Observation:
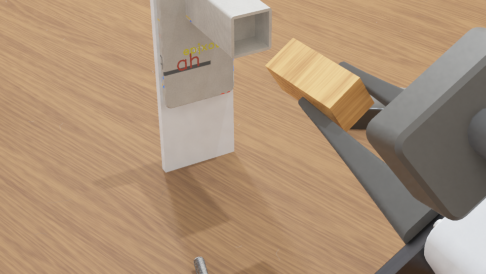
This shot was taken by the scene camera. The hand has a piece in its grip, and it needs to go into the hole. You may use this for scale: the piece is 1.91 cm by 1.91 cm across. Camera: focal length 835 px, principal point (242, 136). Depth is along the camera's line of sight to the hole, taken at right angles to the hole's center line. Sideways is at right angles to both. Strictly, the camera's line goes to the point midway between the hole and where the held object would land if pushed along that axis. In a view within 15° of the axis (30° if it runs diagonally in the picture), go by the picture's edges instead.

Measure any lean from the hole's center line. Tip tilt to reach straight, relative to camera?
4° away from the camera.
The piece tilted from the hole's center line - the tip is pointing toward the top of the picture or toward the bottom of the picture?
Down
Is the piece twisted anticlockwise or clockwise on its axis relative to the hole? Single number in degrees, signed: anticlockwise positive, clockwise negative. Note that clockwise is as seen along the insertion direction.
32
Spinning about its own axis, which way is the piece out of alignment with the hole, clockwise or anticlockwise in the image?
It's out anticlockwise.
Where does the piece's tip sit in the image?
(287, 64)
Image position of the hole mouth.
(251, 33)
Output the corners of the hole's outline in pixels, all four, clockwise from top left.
(233, 19), (269, 11), (268, 46), (234, 55)
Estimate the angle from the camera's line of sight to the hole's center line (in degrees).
38°
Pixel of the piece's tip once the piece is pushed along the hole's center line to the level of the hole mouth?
(251, 35)
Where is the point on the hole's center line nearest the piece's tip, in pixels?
(287, 61)
